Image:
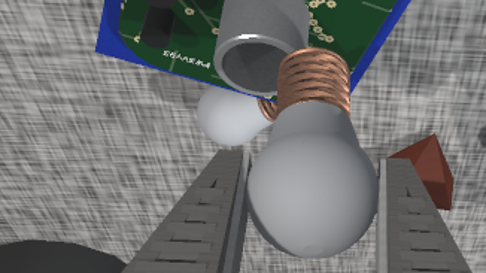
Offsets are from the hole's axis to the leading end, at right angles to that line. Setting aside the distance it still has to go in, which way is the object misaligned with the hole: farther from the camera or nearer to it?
Nearer
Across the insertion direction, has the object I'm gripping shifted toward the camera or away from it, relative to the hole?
It has shifted toward the camera.
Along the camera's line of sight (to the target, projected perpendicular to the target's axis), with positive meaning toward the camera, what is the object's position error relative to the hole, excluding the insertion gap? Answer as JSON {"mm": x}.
{"mm": 4.4}
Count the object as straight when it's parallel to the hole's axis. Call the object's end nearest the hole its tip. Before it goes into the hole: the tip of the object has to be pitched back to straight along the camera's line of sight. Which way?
Toward the lens
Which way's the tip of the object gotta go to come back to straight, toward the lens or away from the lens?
Toward
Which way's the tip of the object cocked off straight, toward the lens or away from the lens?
Away
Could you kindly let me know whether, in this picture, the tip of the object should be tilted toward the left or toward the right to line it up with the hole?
The tip should be tilted toward the right.
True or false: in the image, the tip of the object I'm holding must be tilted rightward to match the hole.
True
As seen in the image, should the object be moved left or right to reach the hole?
Left
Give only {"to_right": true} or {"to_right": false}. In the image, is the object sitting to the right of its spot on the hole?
{"to_right": true}
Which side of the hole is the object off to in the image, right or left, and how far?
Right, 10.5 mm
